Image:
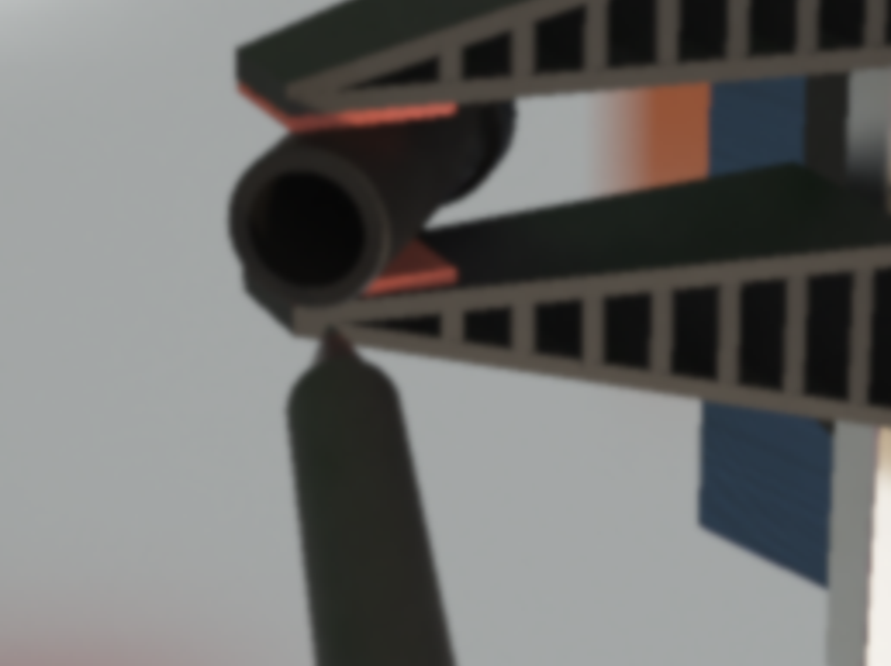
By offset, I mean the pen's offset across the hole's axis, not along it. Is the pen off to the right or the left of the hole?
It's off to the right.

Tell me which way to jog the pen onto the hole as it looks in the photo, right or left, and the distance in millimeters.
Left, 3 millimeters

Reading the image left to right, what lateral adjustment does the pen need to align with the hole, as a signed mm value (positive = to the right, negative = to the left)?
-3 mm

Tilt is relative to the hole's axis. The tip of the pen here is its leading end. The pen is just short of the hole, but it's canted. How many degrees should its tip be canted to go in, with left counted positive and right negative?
-21°

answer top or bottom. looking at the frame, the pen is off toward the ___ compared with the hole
bottom

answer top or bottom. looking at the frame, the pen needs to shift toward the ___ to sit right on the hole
top

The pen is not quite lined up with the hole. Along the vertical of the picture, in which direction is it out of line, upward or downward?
Downward
